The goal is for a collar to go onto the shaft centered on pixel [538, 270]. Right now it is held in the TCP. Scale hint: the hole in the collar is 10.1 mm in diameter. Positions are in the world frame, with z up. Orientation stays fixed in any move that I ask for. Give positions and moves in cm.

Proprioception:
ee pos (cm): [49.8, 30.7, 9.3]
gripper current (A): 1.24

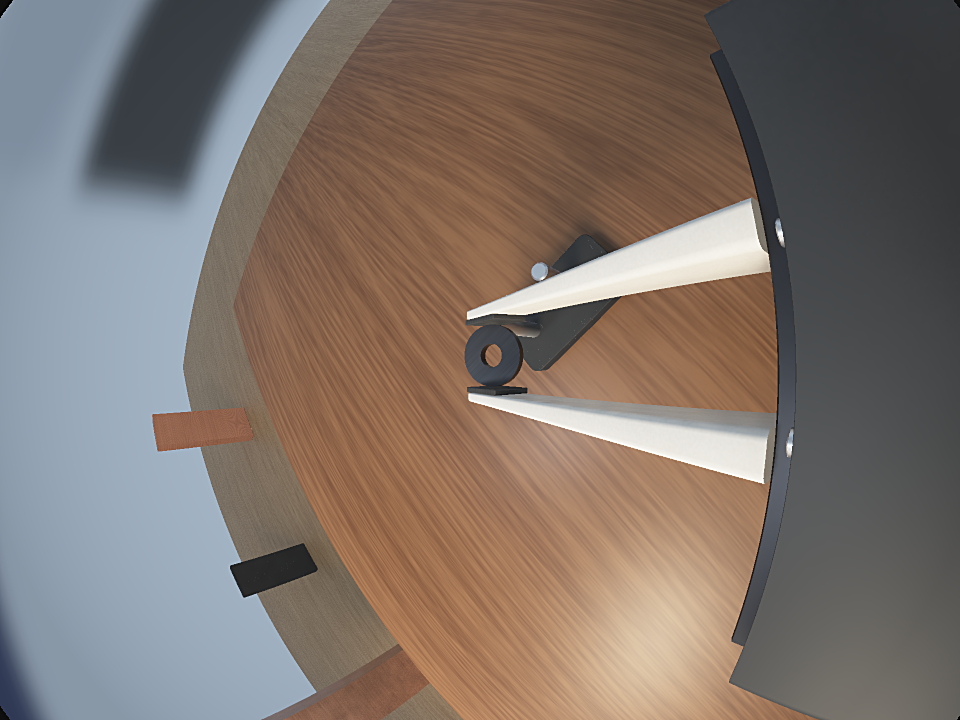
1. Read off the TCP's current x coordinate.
49.8 cm

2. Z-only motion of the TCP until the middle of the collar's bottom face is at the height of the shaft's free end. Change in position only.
[0.0, 0.0, -2.7]

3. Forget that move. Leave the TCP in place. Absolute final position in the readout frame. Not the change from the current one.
[49.8, 30.7, 9.3]

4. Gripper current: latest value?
1.24 A
